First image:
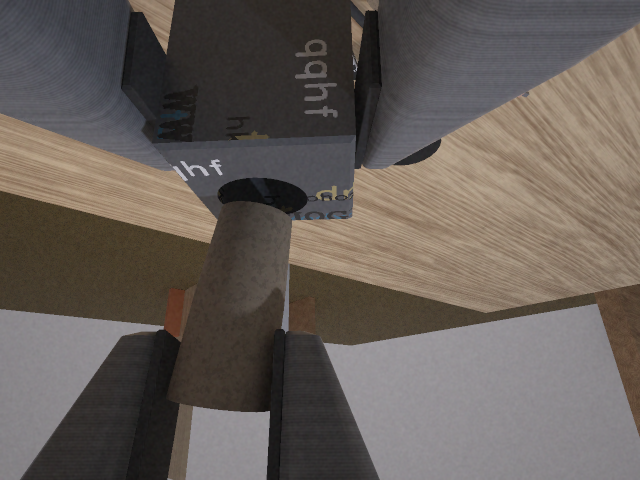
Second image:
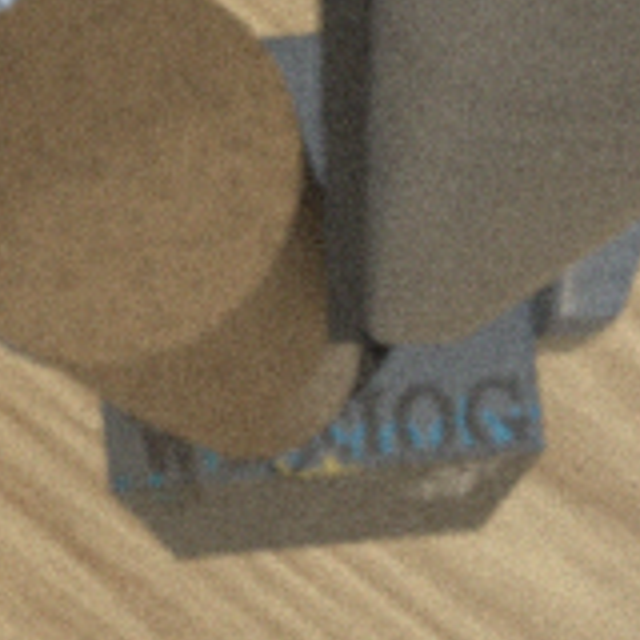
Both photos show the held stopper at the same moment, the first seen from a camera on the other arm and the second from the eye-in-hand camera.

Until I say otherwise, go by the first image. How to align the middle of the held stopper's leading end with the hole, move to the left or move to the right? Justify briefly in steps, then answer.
Tip at (257, 216), hole at (263, 199)
Gap along the axis ≈ 2.1 mm
Pushed straight in, it lands at (257, 207)
Its miss has a component of 5.2 px to the left
Scale that way ≈ 4.75 px/mm
Offset = 5.2 / 4.75 = 1.1 mm
=> Right

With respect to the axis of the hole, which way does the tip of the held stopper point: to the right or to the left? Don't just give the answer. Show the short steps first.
Tip at (257, 216)
30 mm back along its center line: (228, 360)
If it were straight, that would be at (249, 361)
The difference has a component of 21.4 px to the left
At about 5.33 px/mm, that's 21.4 / 5.33 = 4.0 mm
Its rear end leans asin(4.0 / 30) = 8° that way, so its tip points to the right
=> Right

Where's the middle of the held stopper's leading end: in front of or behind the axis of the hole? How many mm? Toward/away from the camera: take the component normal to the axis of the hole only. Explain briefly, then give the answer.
The first image: tip at (257, 216), hole at (263, 199)
The second image: tip at (252, 353), hole at (277, 298)
Let g be the gap along the axis, d the offset away from the first image's camera, and s the offset to the right in the first image
s ≈ -1.1 mm
In the first image it looks 3.9 mm out along the axis: 0.91 g + 0.42 d = 3.9
In the second image it looks -3.6 mm out along the axis: 0.27 g - 0.93 d - 0.25 s = -3.6
Solving: g = 2.1 mm, d = 4.8 mm
=> Behind, 4.8 mm
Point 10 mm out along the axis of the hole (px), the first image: (261, 244)
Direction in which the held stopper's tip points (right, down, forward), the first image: [0.13, -0.94, 0.33]
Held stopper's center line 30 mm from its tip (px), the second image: (145, 218)
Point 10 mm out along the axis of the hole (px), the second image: (272, 257)
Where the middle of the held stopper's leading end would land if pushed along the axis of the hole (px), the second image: (254, 359)
